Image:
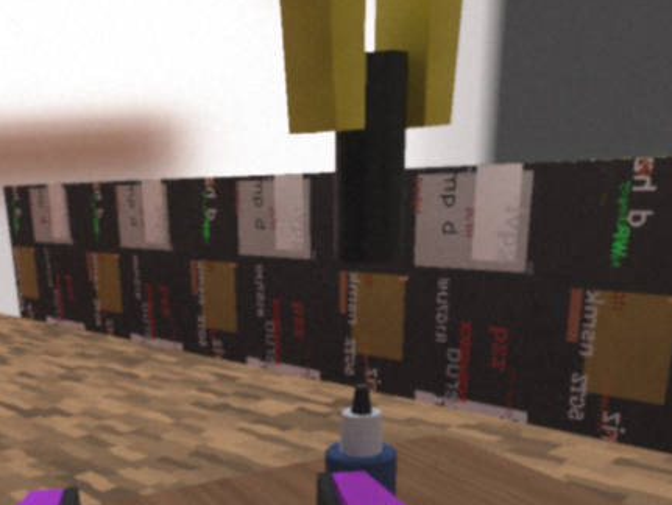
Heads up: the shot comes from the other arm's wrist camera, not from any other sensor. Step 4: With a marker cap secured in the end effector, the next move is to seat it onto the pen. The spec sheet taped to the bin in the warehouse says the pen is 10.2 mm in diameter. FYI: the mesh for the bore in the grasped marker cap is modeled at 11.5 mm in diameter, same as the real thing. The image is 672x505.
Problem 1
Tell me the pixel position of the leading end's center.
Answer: (368, 259)
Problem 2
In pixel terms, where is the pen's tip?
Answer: (361, 385)
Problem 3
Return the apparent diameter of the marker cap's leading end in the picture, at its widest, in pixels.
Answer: 68
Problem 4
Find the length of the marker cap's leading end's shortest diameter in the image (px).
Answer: 8
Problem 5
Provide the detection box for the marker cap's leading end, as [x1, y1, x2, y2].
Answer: [334, 255, 402, 263]
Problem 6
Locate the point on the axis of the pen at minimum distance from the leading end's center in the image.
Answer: (363, 257)
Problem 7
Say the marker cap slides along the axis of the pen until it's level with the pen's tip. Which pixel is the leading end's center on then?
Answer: (365, 389)
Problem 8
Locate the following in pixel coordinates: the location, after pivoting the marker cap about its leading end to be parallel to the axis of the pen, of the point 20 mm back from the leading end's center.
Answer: (369, 161)
